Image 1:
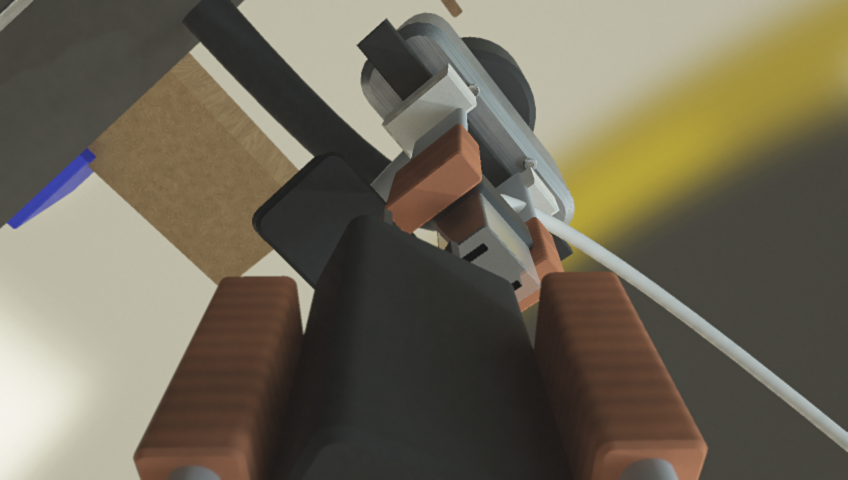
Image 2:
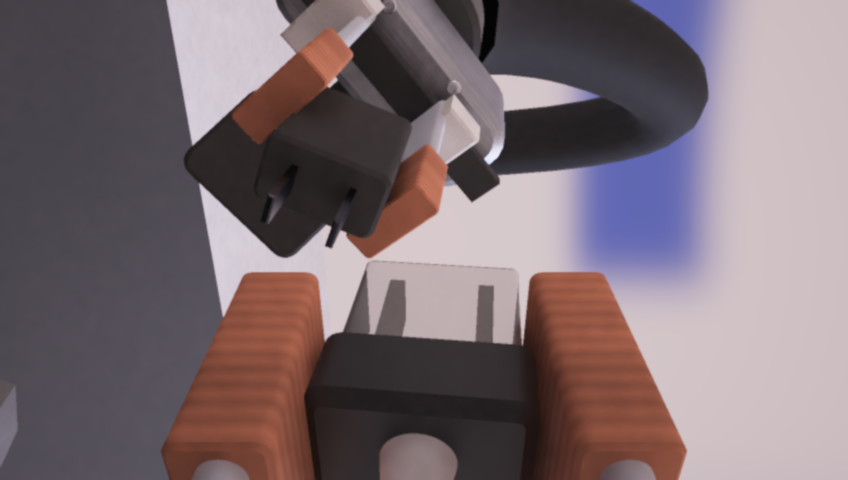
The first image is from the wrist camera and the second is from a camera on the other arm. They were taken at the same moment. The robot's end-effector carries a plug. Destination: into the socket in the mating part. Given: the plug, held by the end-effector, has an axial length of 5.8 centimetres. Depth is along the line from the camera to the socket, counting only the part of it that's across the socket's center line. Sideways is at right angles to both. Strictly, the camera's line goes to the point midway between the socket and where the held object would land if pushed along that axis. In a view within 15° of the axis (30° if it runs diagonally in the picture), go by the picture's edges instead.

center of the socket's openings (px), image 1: (490, 273)
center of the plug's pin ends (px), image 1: (413, 239)
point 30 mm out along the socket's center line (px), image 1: (509, 362)
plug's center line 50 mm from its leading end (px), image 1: (423, 466)
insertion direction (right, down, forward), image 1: [-0.02, -0.49, 0.87]
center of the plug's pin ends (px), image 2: (300, 222)
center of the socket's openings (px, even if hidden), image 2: (441, 302)
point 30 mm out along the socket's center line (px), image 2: (454, 209)
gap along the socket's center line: 2.34 cm
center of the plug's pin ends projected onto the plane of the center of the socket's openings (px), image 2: (256, 295)
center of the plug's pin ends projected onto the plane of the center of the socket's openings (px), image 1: (412, 183)
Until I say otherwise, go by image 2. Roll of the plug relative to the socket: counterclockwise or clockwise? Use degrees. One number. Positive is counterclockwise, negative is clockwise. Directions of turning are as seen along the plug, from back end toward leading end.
21
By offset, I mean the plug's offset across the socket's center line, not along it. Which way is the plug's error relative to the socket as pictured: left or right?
Left
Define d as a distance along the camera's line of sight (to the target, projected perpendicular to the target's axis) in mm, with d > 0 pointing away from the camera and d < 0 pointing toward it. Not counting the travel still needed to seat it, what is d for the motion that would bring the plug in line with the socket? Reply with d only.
-10.6
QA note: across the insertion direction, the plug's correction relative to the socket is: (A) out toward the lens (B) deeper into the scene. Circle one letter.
A
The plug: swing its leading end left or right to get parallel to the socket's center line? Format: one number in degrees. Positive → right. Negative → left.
0
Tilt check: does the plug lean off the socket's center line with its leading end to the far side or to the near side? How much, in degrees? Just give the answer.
near side, 3°
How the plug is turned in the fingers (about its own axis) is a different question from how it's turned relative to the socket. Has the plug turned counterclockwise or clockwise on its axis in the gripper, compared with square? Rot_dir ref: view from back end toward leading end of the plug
clockwise
